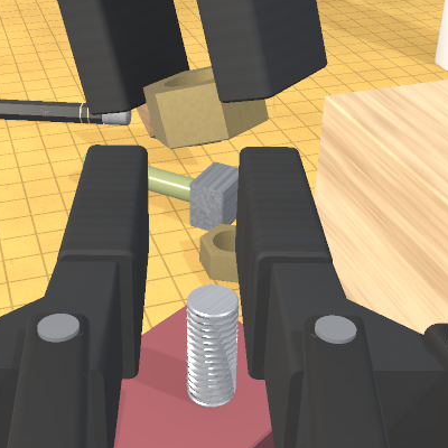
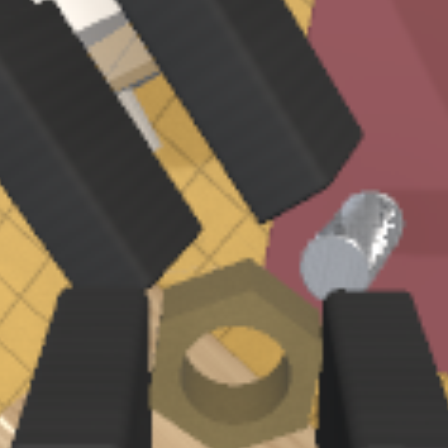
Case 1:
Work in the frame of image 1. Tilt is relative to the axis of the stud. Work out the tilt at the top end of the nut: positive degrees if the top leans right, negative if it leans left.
-14°
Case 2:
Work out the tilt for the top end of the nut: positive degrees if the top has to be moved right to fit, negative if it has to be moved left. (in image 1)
+14°
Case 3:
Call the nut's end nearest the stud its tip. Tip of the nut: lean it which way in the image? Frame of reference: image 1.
Left
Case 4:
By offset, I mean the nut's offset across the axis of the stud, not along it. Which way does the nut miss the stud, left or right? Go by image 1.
left
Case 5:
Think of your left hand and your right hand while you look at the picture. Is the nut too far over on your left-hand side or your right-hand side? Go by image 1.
It's too far over on the left-hand side.
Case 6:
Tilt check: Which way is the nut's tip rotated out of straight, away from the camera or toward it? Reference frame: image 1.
The tip is rotated 13° toward the camera.
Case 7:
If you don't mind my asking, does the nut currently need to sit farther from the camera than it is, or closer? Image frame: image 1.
farther
